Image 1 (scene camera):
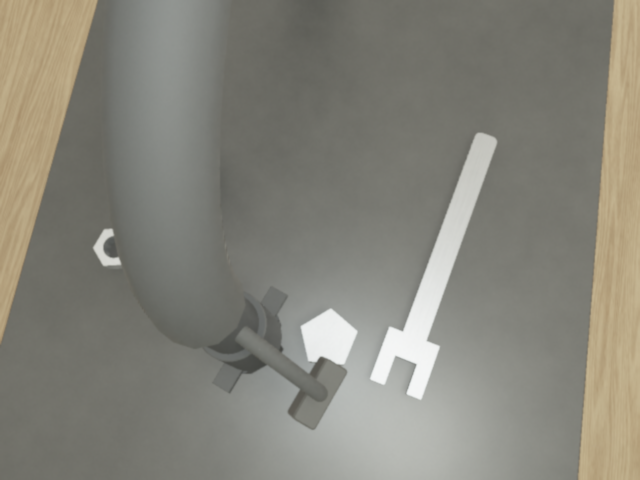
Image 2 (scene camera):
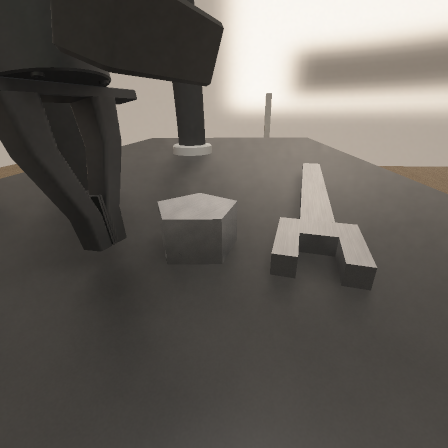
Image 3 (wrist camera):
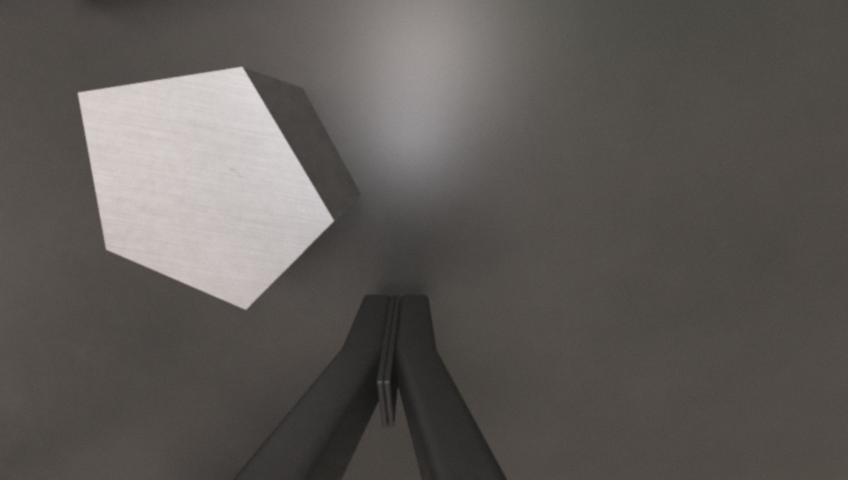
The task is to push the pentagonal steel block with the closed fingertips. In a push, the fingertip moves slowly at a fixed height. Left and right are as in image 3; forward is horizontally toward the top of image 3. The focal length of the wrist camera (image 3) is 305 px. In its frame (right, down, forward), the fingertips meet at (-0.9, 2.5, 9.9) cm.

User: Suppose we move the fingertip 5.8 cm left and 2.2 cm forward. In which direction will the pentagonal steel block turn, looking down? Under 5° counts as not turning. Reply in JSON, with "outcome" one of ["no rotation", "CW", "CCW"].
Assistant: {"outcome": "CW"}
